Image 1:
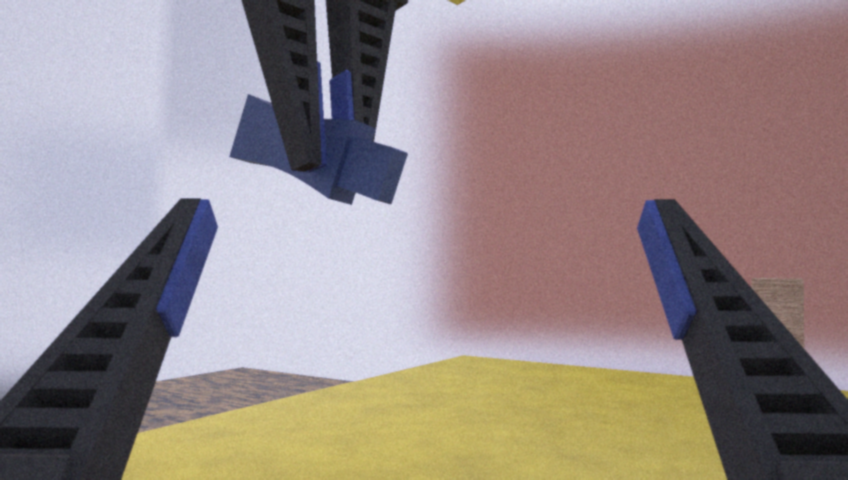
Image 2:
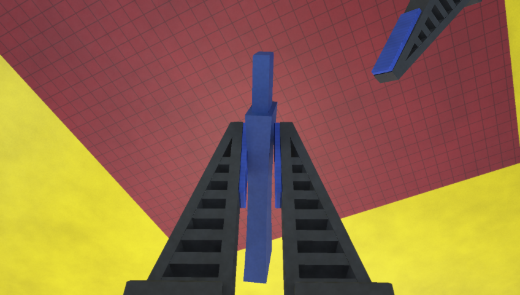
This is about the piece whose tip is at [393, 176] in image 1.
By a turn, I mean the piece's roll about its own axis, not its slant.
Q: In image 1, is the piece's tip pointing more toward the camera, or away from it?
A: toward
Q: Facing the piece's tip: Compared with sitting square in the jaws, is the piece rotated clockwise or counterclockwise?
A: clockwise
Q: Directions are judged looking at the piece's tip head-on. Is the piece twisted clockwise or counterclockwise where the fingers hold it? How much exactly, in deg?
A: clockwise, 6 degrees
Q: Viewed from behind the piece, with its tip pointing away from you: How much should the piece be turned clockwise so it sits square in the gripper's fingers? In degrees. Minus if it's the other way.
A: 6
